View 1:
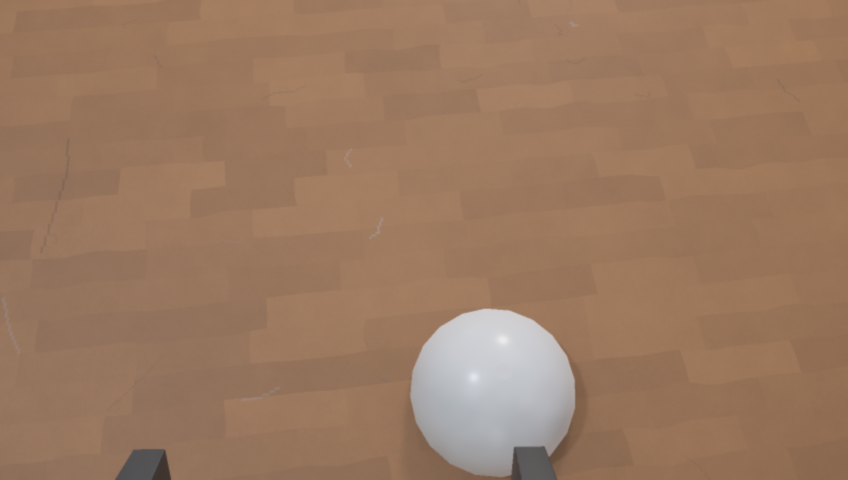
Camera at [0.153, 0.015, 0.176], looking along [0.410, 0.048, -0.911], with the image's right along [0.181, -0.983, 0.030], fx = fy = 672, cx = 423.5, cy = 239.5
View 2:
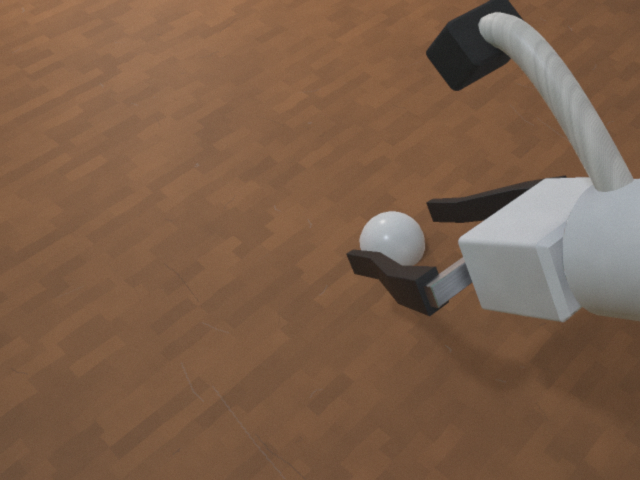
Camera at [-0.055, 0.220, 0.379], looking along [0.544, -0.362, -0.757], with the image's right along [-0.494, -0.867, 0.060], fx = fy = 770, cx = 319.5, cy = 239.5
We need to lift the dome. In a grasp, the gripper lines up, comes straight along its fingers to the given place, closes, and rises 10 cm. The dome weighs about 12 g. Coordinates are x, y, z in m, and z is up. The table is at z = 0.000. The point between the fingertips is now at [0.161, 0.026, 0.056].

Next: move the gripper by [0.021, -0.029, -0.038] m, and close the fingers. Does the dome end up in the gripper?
No

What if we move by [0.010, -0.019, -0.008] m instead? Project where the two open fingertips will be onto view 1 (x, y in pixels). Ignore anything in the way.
[305, 446] and [614, 444]

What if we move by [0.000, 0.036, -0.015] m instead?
[11, 448] and [312, 445]

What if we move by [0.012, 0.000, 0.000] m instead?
[194, 404] and [520, 402]

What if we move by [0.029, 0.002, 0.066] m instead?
[41, 91] and [633, 96]

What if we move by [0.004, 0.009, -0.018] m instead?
[158, 457] and [453, 455]
